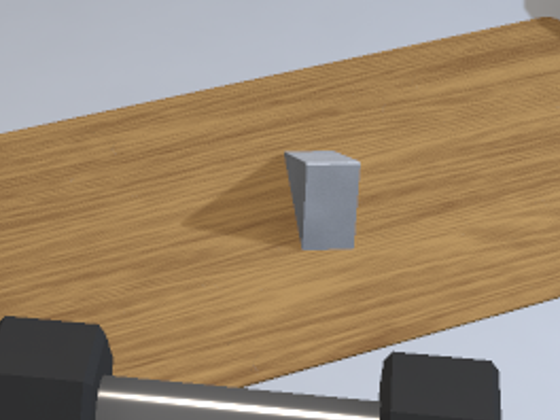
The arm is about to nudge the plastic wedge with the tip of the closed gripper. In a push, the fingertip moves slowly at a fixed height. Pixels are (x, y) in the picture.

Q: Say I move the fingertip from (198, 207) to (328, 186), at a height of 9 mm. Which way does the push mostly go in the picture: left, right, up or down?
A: right

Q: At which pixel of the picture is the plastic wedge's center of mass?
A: (322, 186)

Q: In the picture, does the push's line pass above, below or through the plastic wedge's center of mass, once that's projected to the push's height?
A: Above it

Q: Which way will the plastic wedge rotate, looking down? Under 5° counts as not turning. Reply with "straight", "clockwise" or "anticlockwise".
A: clockwise
